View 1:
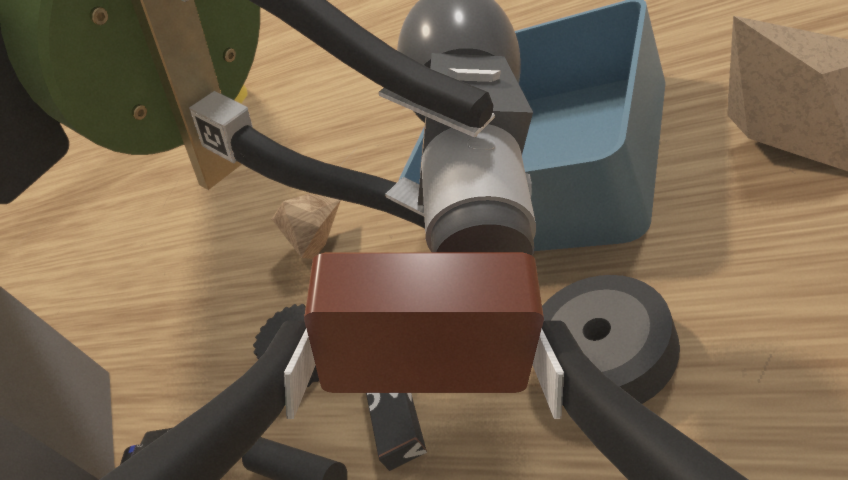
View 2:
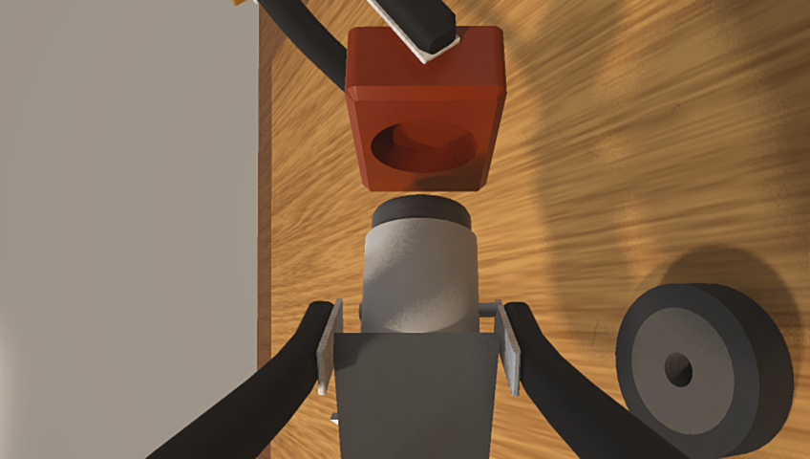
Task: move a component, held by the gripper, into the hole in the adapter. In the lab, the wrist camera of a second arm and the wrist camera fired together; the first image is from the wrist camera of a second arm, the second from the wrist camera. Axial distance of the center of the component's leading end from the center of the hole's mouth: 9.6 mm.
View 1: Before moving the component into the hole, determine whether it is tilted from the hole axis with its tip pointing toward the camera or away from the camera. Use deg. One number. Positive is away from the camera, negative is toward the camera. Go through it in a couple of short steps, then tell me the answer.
Tip at (483, 256)
50 mm back along its center line: (465, 117)
If it were straight, that would be at (472, 118)
The difference has a component of 1.8 px toward the camera
At about 2.85 px/mm, that's 1.8 / 2.85 = 0.6 mm
Its rear end leans asin(0.6 / 50) = 1° that way, so its tip points away from the camera
Answer: 1

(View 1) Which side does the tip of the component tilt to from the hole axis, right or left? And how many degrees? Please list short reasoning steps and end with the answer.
Tip at (483, 256)
50 mm back along its center line: (465, 117)
If it were straight, that would be at (472, 118)
The difference has a component of 7.5 px left
At about 3.59 px/mm, that's 7.5 / 3.59 = 2.1 mm
Its rear end leans asin(2.1 / 50) = 2° that way, so its tip points right
Answer: 2° right
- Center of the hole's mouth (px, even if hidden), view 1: (416, 292)
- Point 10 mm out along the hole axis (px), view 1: (416, 257)
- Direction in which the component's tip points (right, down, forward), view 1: [0.04, 0.76, -0.65]
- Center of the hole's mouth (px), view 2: (424, 148)
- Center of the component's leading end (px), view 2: (421, 215)
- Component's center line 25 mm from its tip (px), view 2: (420, 317)
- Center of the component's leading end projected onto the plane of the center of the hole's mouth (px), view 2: (421, 179)
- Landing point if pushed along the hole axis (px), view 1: (486, 290)

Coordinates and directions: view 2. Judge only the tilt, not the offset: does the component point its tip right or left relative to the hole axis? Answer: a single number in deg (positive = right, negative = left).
1

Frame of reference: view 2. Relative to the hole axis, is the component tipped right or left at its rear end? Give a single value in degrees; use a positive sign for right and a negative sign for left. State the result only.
-1
